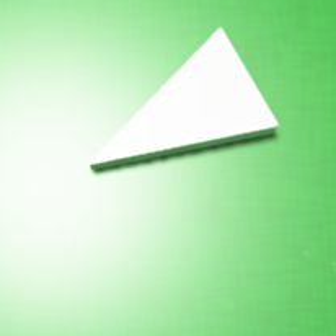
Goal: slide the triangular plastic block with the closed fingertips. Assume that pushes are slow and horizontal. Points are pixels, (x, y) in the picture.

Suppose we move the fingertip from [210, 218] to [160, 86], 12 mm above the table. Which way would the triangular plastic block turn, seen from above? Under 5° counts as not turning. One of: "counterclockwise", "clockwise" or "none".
clockwise
